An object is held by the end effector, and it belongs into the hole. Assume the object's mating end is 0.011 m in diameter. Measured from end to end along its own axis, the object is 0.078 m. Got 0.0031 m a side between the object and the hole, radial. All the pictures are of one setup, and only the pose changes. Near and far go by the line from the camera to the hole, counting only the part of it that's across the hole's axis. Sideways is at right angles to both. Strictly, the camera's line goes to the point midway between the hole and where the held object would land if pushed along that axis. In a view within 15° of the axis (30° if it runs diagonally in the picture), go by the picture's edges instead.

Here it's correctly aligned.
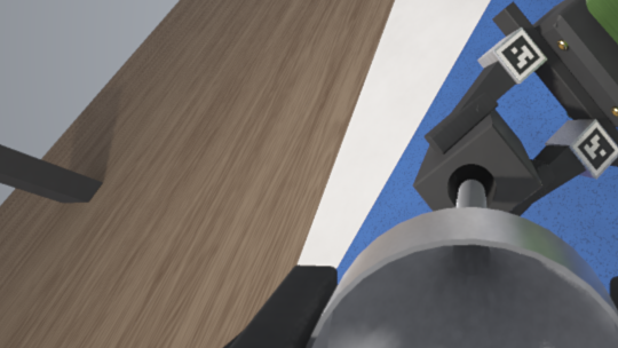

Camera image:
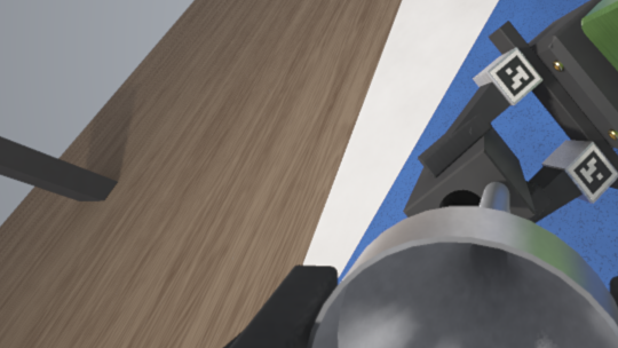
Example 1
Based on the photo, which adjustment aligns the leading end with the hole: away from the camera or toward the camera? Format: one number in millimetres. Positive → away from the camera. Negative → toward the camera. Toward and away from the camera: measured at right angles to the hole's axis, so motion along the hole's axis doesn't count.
7.9

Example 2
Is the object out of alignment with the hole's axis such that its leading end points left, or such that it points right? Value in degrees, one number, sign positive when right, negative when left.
5
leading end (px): [496, 194]

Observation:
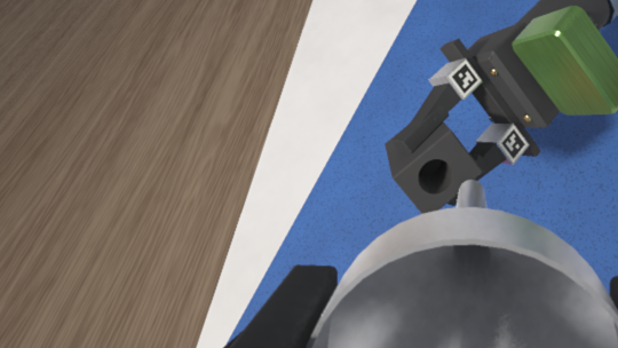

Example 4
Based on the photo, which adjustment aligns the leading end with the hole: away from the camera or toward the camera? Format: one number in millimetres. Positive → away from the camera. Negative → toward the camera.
13.0

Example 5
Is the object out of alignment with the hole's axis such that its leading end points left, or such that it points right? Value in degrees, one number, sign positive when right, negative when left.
14
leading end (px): [471, 192]

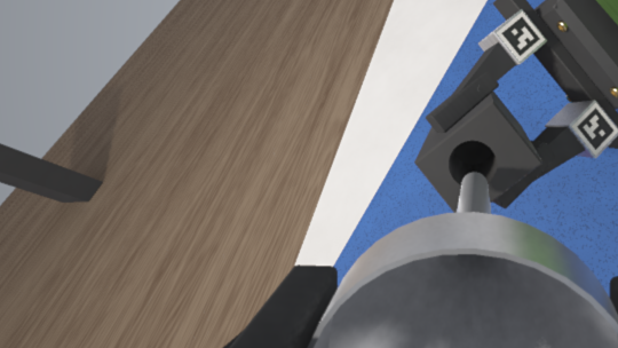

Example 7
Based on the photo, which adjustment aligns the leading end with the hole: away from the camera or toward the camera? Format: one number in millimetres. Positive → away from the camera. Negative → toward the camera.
-5.0

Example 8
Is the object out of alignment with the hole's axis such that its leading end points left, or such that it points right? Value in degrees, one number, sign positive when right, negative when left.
1
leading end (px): [474, 184]

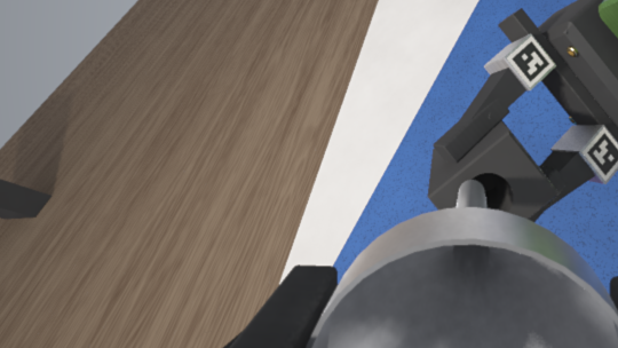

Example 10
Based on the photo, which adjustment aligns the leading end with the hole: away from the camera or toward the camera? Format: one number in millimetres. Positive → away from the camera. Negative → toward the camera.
3.7

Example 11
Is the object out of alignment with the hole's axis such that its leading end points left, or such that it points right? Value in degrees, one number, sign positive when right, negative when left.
4
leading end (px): [471, 192]

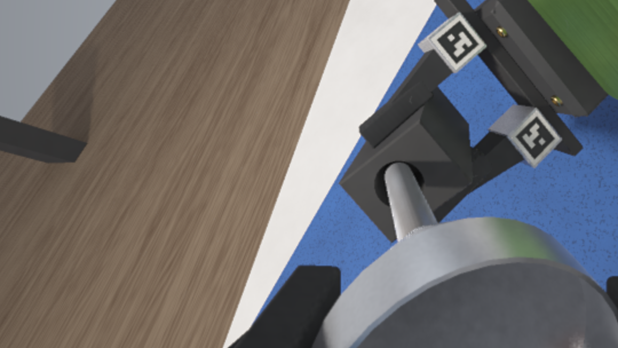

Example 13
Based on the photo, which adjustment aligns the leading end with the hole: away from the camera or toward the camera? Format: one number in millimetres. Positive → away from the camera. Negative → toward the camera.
4.0

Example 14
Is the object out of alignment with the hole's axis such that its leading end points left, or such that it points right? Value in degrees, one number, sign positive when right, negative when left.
-17
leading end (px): [398, 175]

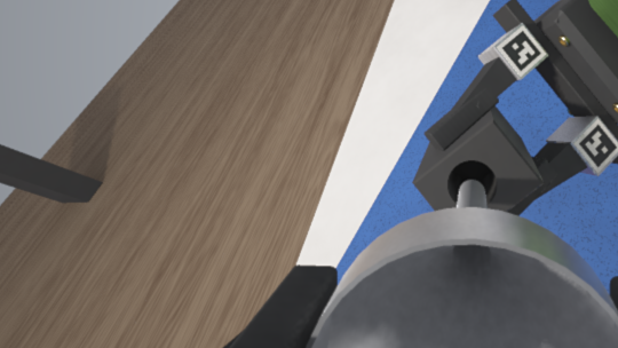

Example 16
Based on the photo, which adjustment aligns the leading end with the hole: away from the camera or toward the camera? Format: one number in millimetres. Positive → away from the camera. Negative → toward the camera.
-1.7

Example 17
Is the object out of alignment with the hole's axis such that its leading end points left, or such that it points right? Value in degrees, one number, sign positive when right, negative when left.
0
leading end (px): [472, 192]

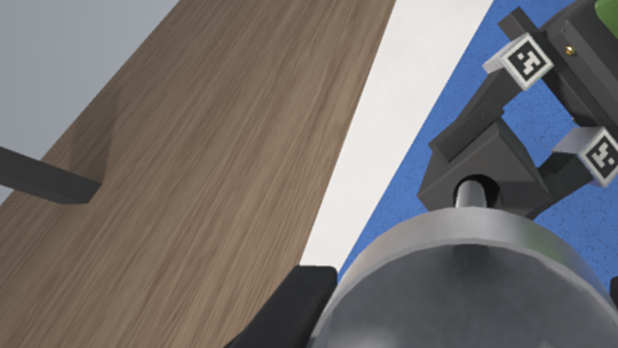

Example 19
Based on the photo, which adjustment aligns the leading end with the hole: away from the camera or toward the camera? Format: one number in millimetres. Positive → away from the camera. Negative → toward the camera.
1.9

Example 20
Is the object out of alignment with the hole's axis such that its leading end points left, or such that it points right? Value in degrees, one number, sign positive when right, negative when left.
0
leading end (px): [471, 193]
